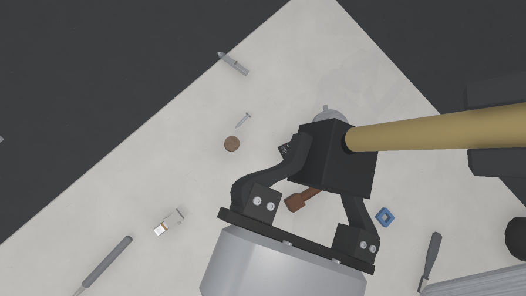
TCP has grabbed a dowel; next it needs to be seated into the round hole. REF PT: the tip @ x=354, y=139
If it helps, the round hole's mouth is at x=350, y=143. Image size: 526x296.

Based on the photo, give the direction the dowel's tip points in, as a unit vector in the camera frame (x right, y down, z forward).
[-0.38, 0.04, 0.92]

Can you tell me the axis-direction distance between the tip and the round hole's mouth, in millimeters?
10.5

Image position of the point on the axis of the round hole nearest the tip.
x=364, y=142

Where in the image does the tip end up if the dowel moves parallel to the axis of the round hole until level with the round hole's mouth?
x=340, y=140

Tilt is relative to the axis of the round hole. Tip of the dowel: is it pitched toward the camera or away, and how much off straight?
Away, 4°

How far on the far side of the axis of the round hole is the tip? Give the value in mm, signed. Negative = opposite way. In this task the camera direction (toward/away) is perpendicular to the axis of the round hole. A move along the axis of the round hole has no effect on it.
-6.7

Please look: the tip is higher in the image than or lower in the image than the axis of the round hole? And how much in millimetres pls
1.8 mm higher

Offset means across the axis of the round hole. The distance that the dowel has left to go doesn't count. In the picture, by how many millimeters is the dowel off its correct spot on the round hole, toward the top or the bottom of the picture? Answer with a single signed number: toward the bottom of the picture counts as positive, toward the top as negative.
-1.8 mm
